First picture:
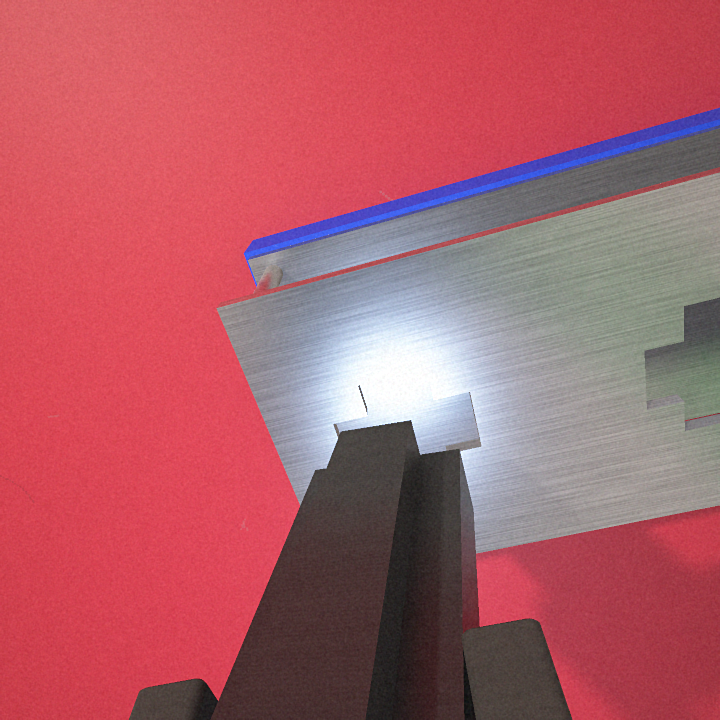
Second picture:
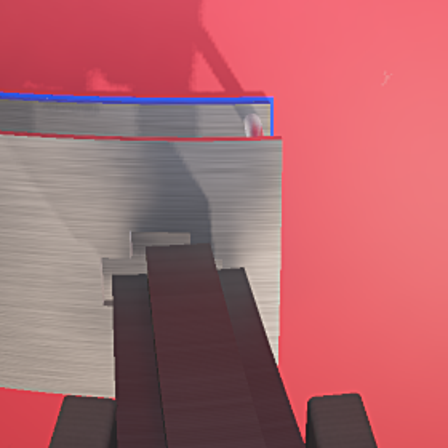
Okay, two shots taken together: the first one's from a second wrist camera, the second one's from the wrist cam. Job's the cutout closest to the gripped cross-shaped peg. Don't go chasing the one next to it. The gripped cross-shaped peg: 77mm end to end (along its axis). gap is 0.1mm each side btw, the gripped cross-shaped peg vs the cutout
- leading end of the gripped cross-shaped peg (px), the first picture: (393, 489)
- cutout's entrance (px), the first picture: (408, 435)
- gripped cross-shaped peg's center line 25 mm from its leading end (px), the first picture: (379, 571)
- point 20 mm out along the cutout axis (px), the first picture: (415, 490)
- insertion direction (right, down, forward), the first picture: [0.00, -0.46, 0.89]
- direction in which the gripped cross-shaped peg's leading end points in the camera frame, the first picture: [0.16, -0.38, 0.91]
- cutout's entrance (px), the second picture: (161, 284)
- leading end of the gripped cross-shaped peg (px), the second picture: (179, 295)
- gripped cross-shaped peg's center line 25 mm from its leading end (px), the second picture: (190, 360)
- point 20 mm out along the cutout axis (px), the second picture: (156, 322)
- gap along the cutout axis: 13.1 mm
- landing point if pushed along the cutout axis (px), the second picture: (181, 271)
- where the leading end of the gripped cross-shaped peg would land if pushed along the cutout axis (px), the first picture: (390, 453)

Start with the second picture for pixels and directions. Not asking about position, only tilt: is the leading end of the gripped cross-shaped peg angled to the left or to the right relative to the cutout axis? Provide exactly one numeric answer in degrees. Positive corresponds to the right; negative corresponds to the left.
-8

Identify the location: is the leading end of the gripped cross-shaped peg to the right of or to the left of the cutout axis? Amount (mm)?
right, 4.8 mm

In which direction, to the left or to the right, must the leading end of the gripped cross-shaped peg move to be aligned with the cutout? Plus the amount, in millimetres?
left, 4.8 mm

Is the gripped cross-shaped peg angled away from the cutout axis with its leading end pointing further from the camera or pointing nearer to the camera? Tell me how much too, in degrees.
nearer, 6°

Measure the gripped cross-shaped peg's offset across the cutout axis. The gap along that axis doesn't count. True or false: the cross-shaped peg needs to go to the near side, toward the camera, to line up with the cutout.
False

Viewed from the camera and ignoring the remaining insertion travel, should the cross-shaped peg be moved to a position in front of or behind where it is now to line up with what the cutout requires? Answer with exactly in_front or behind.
behind
